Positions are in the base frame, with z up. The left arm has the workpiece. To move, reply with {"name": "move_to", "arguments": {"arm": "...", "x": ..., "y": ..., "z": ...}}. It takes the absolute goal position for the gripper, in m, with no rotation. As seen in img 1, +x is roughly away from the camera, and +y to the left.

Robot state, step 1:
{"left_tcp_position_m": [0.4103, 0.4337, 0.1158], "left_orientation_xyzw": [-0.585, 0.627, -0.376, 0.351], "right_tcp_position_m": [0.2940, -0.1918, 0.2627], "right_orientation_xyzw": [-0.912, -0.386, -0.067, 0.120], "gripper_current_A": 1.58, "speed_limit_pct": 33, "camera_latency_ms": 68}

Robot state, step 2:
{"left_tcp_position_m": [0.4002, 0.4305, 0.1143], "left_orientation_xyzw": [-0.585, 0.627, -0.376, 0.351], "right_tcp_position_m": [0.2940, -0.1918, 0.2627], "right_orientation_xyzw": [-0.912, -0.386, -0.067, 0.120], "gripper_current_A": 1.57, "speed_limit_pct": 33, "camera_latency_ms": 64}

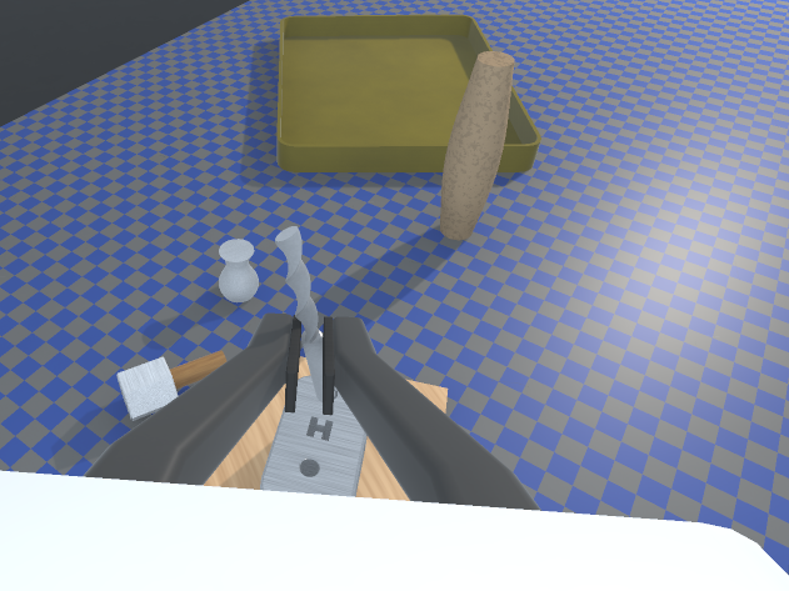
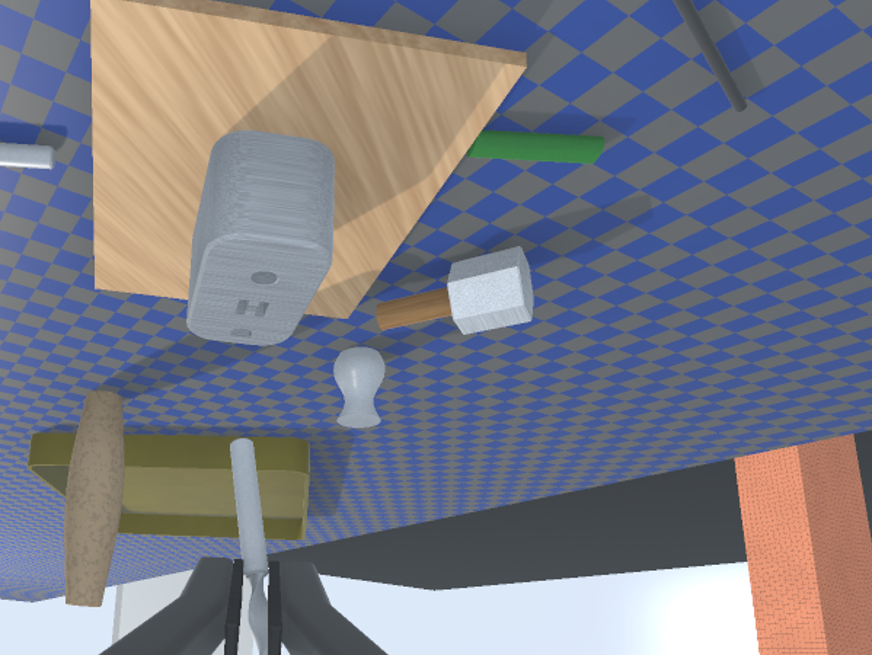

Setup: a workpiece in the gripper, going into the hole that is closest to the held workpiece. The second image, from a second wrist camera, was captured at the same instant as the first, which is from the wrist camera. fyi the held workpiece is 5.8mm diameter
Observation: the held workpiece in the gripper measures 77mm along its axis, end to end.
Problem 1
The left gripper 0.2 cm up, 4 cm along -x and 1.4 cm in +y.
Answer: {"name": "move_to", "arguments": {"arm": "left", "x": 0.3602, "y": 0.4445, "z": 0.1163}}

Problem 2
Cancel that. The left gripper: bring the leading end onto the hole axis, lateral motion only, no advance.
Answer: {"name": "move_to", "arguments": {"arm": "left", "x": 0.4019, "y": 0.4342, "z": 0.1143}}

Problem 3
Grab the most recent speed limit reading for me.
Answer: 33%
